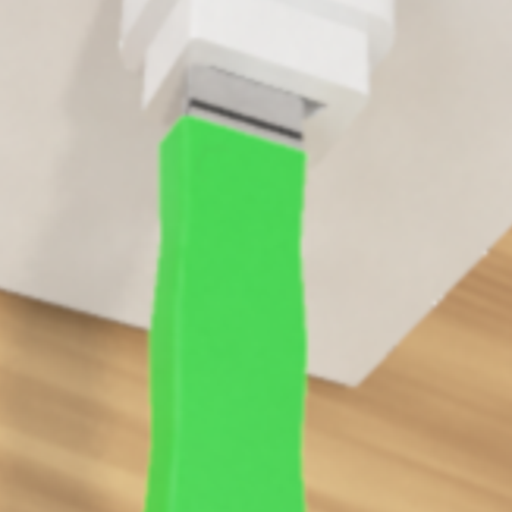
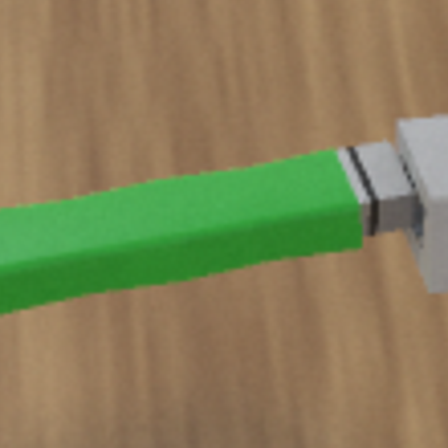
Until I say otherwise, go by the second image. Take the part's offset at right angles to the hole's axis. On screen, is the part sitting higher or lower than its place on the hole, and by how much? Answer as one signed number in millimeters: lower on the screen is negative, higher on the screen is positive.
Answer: +2 mm
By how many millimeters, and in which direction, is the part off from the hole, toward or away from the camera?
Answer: 1 mm away from the camera
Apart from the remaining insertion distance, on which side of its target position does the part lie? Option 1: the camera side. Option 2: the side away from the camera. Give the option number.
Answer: 2
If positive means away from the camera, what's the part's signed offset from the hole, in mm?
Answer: +1 mm
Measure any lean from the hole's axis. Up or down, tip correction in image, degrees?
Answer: Down 4°
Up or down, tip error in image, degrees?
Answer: Up 4°
